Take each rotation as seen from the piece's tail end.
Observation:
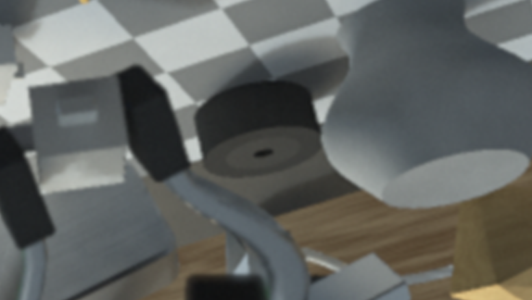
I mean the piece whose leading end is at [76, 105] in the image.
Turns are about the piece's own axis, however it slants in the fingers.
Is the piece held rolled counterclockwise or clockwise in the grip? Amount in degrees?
counterclockwise, 18°
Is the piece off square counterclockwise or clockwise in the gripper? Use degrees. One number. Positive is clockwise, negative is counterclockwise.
-18
